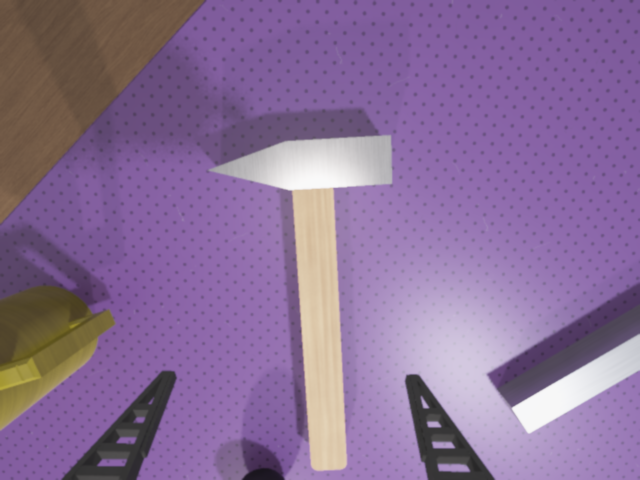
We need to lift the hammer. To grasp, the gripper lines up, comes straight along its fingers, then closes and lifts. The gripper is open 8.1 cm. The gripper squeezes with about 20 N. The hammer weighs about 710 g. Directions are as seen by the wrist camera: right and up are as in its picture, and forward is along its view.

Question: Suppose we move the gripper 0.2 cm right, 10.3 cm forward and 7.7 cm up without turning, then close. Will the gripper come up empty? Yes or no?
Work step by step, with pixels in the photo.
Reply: Open fingertips: (242, 193) and (369, 194)
Their height above the table: 3.1 cm
Way in: clear.
Between the pads: nothing. They close 0.2 cm short of it.
Answer: Yes

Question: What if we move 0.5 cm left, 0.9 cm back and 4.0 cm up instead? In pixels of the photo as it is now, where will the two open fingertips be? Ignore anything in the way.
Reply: (149, 261) and (396, 265)

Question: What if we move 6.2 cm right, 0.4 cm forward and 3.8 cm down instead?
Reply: (351, 473) and (574, 477)
